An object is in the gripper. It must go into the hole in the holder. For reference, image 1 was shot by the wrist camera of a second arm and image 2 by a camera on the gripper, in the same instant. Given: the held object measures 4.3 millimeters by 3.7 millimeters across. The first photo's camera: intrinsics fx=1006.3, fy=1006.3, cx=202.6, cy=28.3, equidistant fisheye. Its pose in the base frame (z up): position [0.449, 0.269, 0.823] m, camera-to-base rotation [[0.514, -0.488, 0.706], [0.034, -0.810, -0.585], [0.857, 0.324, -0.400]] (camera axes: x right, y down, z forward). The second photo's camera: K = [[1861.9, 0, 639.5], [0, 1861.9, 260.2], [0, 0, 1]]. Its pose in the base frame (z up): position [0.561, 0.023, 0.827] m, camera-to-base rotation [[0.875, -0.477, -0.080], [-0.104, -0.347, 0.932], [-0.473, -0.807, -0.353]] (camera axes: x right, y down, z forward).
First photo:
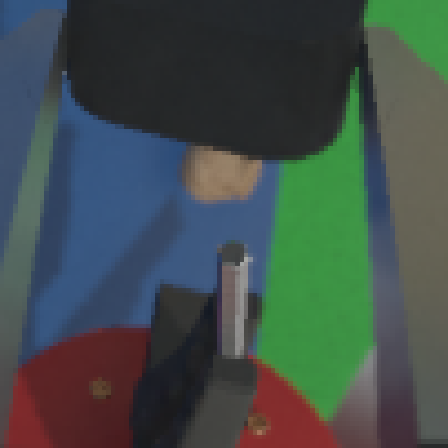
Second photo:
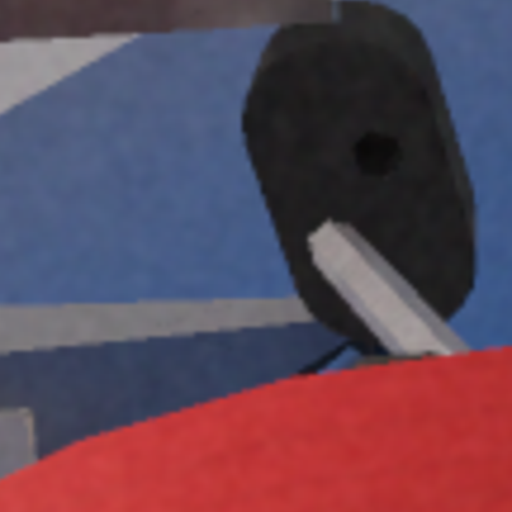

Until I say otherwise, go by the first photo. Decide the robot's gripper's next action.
Swing the object's tail end 2° left and 19° to the near side, pivoting on its tip. Twist it 5° counterclockwise, as seen from its tail end. Shift the object 0.9 mm left and 2.6 mm to the far side. Then push it straight in.
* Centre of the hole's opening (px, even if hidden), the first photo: [245, 87]
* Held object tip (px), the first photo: [233, 253]
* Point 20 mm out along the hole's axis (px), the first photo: [231, 211]
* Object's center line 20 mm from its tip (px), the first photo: [231, 308]
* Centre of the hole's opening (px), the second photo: [377, 155]
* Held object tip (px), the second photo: [332, 243]
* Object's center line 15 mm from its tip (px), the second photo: [382, 298]
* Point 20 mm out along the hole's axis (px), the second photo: [367, 229]
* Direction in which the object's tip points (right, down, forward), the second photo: [-0.40, -0.29, 0.87]
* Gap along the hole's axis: 24.8 mm
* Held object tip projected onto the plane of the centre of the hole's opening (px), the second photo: [348, 148]
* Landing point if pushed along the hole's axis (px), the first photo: [251, 103]
